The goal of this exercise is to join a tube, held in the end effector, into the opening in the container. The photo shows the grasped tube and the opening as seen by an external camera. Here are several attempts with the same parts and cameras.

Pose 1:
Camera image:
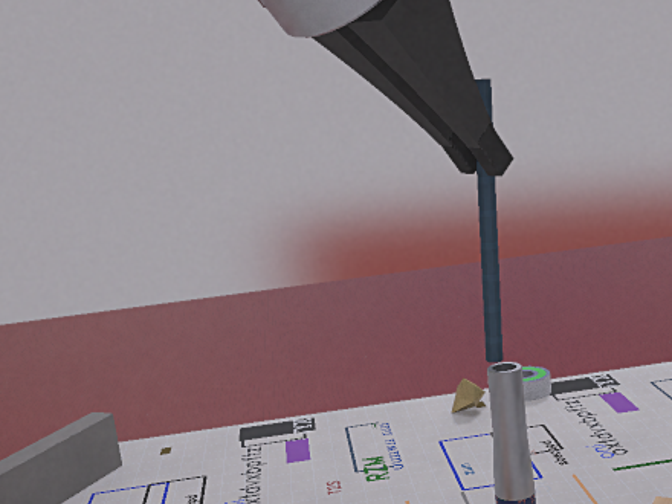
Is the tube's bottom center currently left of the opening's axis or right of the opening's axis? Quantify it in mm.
4 mm left

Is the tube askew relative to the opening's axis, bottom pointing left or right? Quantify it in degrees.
2° left

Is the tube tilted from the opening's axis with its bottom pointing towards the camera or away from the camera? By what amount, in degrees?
2° away

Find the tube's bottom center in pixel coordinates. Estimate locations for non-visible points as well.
(494, 359)

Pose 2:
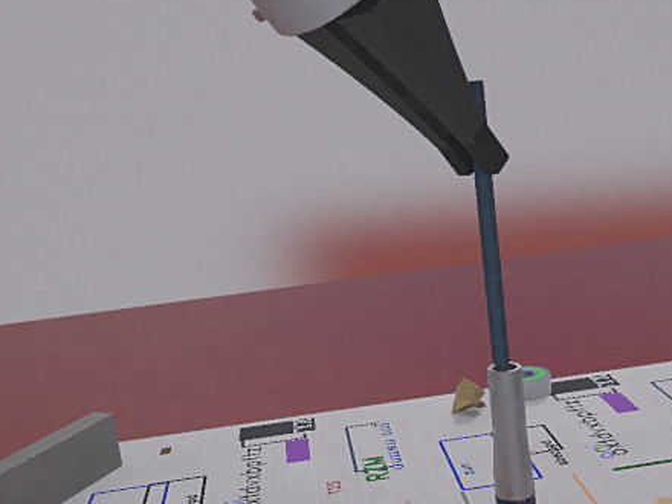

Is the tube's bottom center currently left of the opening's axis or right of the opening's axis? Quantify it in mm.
1 mm left

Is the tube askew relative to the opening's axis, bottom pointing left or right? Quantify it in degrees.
1° right

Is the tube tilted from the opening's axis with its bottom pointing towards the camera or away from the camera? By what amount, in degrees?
3° towards

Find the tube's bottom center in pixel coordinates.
(501, 362)

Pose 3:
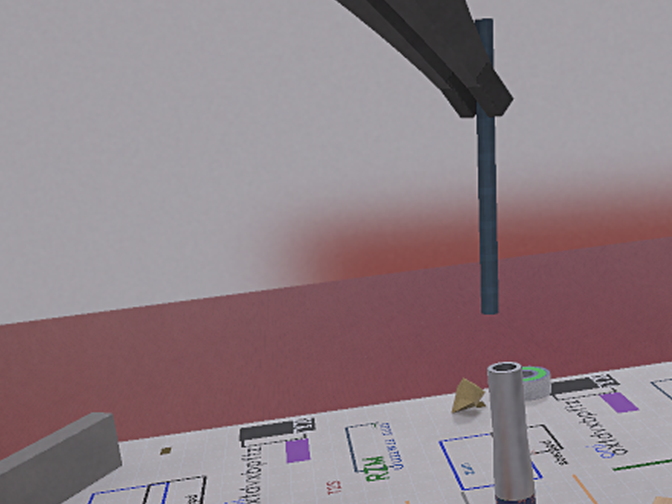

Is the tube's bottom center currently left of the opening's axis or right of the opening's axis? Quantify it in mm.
5 mm left

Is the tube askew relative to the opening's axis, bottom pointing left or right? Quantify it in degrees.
4° left

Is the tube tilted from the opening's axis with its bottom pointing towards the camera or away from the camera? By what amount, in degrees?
3° towards

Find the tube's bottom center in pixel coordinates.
(490, 312)

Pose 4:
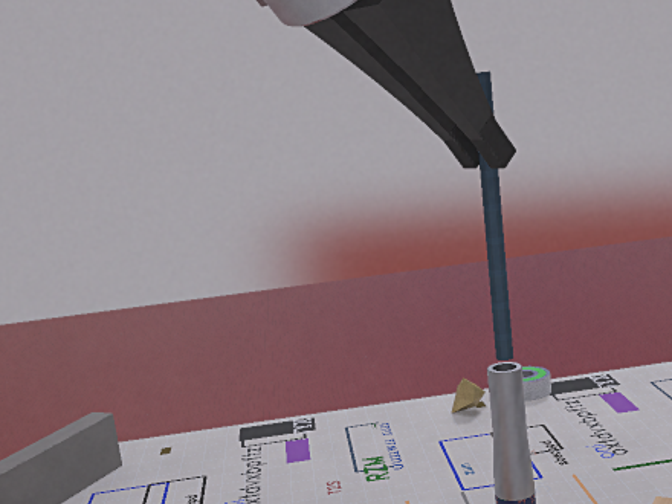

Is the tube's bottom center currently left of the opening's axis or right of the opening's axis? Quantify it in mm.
1 mm right

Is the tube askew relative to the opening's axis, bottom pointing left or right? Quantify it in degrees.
0°

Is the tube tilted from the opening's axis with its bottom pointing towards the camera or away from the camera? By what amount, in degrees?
0°

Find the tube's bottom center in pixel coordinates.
(504, 357)

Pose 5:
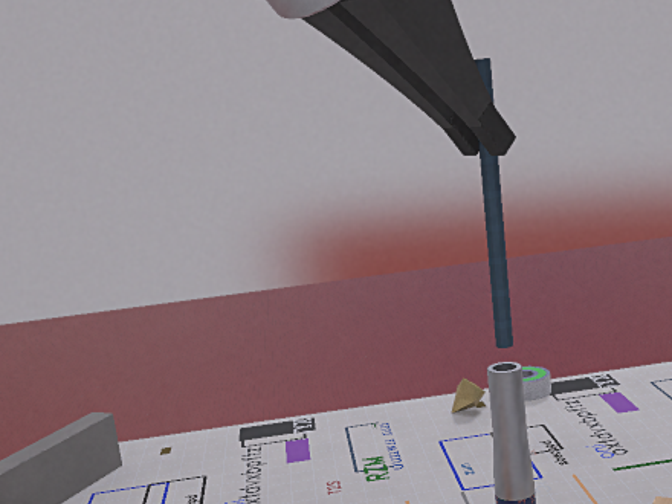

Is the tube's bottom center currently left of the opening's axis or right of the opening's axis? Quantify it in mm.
1 mm right

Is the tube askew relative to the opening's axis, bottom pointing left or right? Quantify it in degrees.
0°

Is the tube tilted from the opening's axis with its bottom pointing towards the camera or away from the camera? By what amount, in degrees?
0°

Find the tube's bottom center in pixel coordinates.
(504, 345)

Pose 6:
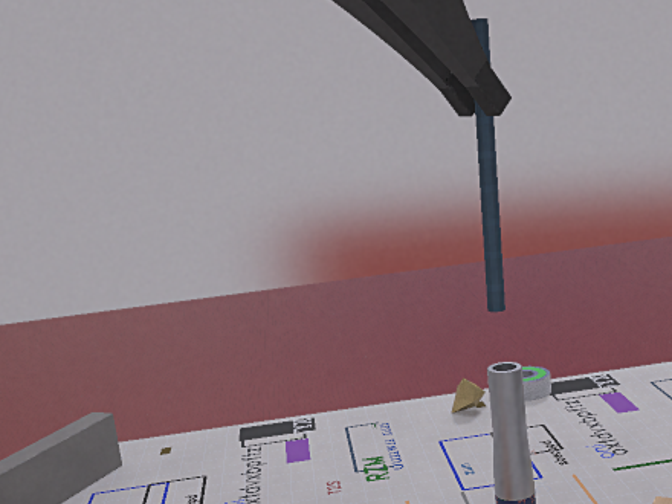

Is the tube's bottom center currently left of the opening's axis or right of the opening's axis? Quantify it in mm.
1 mm left

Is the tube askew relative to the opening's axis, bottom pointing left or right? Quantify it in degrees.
1° left

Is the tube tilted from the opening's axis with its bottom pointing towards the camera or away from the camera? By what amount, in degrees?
5° towards

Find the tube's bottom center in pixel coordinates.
(496, 310)

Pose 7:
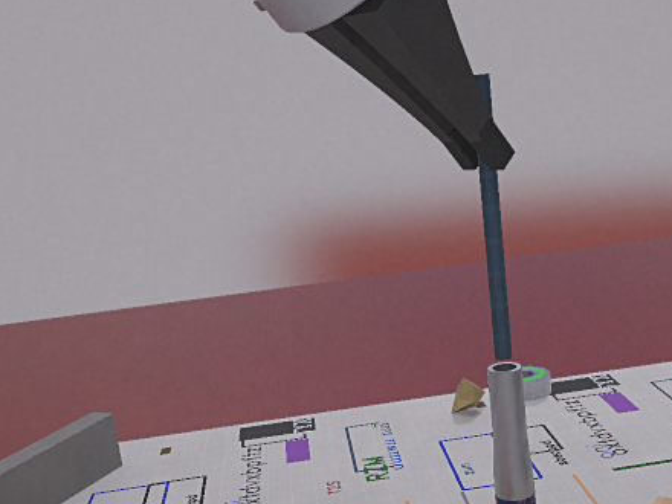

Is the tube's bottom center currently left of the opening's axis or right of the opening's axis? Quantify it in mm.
0 mm

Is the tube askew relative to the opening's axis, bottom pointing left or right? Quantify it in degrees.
0°

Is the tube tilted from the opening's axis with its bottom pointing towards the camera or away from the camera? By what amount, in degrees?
0°

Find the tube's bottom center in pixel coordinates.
(503, 357)

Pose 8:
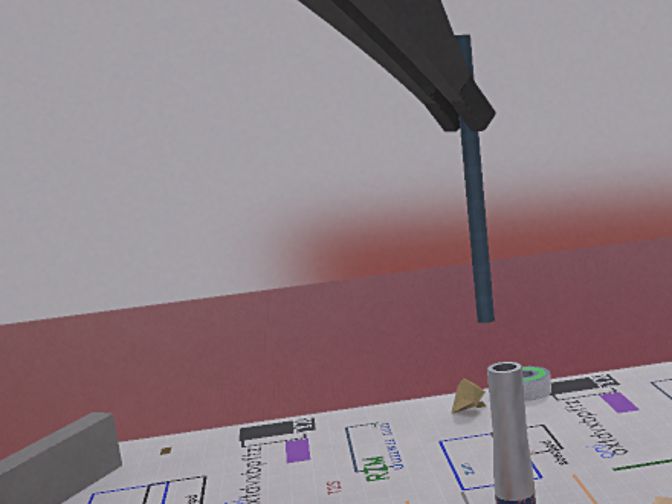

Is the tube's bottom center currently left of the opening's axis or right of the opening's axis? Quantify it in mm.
7 mm left

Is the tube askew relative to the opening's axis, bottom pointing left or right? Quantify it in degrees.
0°

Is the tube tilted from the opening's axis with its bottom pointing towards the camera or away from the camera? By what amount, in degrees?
0°

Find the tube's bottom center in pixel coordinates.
(486, 320)
